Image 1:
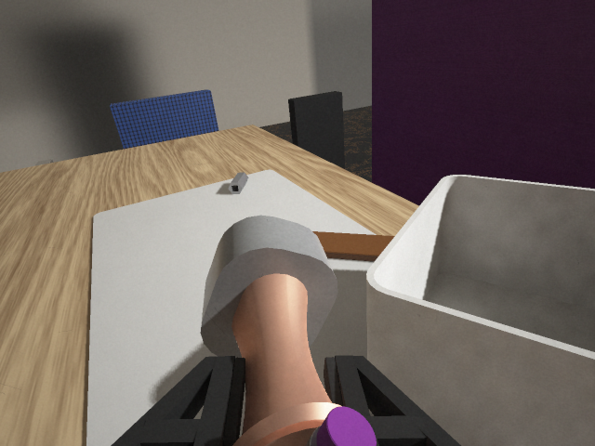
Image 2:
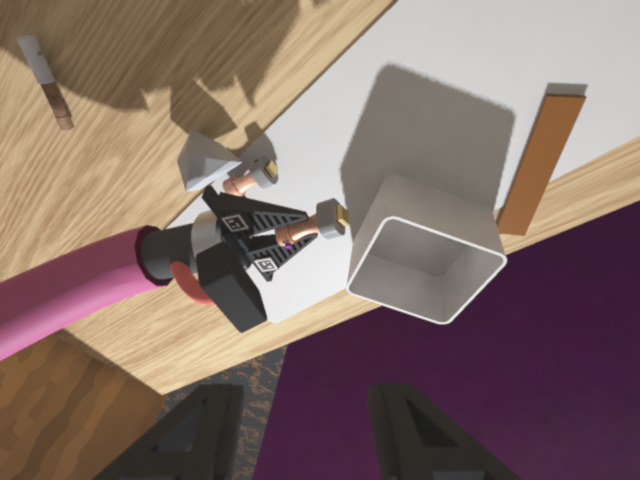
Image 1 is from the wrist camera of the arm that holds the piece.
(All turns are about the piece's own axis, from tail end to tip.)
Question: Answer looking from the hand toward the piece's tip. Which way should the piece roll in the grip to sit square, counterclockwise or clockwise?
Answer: counterclockwise
